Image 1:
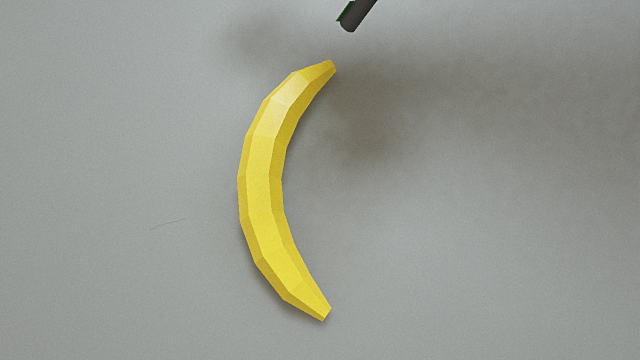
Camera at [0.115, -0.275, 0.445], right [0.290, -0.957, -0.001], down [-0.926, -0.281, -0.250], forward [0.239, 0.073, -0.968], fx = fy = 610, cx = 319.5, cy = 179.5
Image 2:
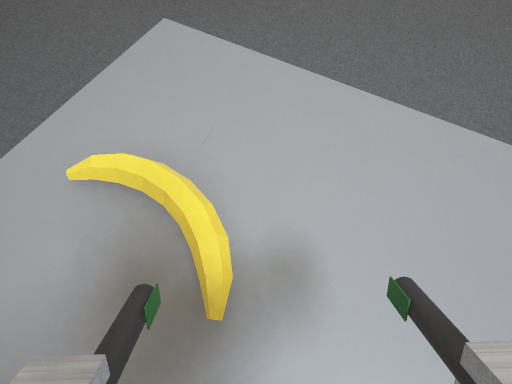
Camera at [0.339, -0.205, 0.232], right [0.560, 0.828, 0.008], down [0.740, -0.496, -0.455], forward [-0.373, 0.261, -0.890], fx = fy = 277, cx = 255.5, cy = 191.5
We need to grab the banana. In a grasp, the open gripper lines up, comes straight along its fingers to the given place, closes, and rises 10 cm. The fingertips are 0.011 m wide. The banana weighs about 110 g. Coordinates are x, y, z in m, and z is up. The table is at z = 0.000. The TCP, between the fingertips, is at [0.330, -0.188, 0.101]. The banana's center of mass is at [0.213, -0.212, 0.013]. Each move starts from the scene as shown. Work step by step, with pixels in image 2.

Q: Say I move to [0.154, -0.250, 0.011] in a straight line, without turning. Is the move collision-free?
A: Path of the gripper's tip: [274, 289] to [100, 176]
Height above the table: 0.101 m to 0.011 m
After 0.160 m, a finger hits the banana at [187, 195].
Answer: No

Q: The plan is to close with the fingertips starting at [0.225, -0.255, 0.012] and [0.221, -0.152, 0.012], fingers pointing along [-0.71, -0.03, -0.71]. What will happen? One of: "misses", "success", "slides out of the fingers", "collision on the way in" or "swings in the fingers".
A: Open fingertips: [124, 240] and [229, 176]
Their height above the table: 0.012 m
Way in: clear.
The fingers overlap it by 0.027 m from their tips.
Width at the pads: 0.033 m
Once gripped, the pads press on it about 5° from head-on.
Weight: about 110 g
Center of mass: [166, 202]
The pads can hold that.
Answer: success

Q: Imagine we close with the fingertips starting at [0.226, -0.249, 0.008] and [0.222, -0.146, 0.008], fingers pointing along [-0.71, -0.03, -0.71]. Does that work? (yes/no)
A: Open fingertips: [133, 239] and [236, 176]
Their height above the table: 0.008 m
Way in: clear.
The fingers overlap it by 0.032 m from their tips.
Width at the pads: 0.033 m
Once gripped, the pads press on it about 5° from head-on.
Weight: about 110 g
Center of mass: [166, 202]
The pads can hold that.
Answer: yes

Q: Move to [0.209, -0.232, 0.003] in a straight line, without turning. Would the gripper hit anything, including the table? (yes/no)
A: Path of the gripper's tip: [274, 289] to [146, 215]
Height above the table: 0.101 m to 0.003 m
After 0.136 m, a finger hits the banana at [221, 226].
Answer: yes

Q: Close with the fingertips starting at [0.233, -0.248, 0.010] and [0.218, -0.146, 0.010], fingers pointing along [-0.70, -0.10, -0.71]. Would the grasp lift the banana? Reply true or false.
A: Open fingertips: [137, 244] and [233, 172]
Their height above the table: 0.010 m
Way in: clear.
The fingers overlap it by 0.030 m from their tips.
Width at the pads: 0.031 m
Once gripped, the pads press on it head-on.
Weight: about 110 g
Center of mass: [166, 202]
The pads can hold that.
Answer: true

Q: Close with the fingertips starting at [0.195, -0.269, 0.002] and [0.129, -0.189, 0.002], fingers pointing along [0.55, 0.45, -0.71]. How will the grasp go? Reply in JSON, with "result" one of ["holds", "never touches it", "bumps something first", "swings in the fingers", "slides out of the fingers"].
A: Open fingertips: [100, 225] and [153, 135]
Their height above the table: 0.002 m
Way in: a finger hits the table at [97, 225].
Answer: {"result": "bumps something first"}
